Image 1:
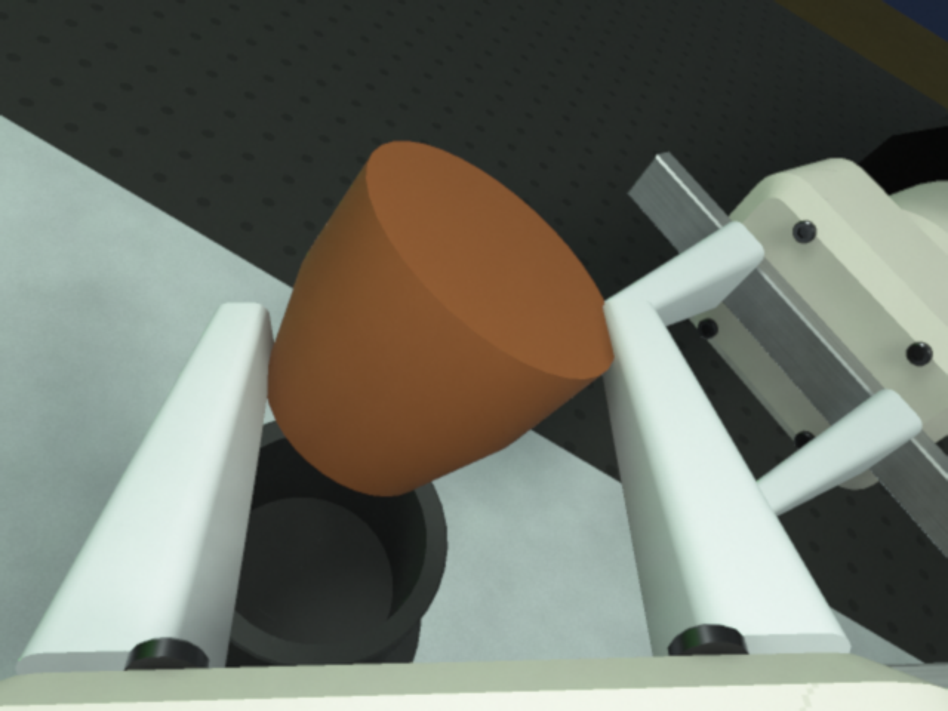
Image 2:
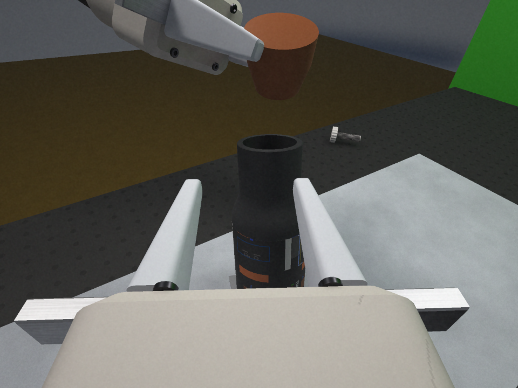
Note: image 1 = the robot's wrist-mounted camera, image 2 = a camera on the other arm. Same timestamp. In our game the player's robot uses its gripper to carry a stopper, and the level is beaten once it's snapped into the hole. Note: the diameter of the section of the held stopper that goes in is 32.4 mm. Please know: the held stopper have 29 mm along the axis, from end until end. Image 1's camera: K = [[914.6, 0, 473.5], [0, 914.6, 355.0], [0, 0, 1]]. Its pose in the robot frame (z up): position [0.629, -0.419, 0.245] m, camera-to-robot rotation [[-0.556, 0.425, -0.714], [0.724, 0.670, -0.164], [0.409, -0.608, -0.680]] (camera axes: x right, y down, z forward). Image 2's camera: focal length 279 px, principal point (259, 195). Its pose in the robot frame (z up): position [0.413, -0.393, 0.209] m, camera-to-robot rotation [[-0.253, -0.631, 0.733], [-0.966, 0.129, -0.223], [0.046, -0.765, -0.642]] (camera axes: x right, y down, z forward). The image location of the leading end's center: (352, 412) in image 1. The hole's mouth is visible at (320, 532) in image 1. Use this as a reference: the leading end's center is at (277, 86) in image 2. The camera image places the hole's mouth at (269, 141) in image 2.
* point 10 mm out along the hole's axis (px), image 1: (328, 510)
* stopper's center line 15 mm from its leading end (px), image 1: (423, 336)
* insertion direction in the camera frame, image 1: [-0.25, 0.48, 0.84]
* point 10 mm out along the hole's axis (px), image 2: (269, 125)
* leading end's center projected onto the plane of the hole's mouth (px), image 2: (276, 142)
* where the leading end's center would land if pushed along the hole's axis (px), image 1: (323, 500)
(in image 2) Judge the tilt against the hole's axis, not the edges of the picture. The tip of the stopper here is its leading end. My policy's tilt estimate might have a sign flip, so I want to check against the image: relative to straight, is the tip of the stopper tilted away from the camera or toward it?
The tip is tilted away from the camera.
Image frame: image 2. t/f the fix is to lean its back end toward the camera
false
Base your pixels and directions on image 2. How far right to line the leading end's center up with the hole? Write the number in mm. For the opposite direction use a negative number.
-4.4
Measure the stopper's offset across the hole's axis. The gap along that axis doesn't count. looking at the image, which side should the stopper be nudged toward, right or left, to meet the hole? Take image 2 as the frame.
left
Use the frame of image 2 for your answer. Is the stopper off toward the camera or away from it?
toward
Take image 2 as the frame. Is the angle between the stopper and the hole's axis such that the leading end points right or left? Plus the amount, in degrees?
3 degrees left
